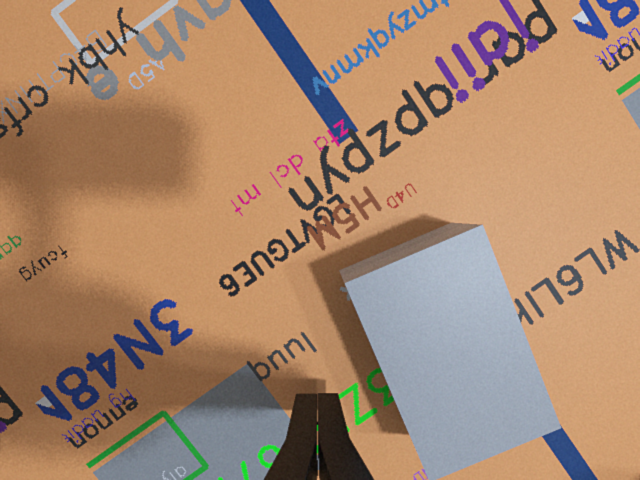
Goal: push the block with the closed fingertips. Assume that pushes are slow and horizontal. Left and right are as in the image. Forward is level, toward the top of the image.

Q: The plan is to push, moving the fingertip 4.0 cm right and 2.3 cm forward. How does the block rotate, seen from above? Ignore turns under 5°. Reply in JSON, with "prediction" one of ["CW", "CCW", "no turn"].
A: {"prediction": "no turn"}
